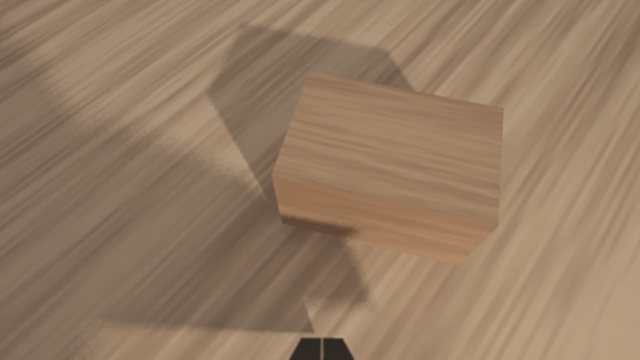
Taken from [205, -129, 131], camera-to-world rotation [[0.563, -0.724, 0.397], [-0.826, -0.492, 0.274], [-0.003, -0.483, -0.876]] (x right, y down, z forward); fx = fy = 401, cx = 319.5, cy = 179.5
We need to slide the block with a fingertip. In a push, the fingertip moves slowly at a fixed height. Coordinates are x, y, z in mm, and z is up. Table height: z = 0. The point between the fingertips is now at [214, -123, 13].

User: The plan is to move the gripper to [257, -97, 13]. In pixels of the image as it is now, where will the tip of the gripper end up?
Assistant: [330, 190]

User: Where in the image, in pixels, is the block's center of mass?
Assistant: [384, 169]

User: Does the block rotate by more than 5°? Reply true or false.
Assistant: true

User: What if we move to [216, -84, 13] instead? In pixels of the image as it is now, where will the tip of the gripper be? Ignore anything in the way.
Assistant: [218, 267]
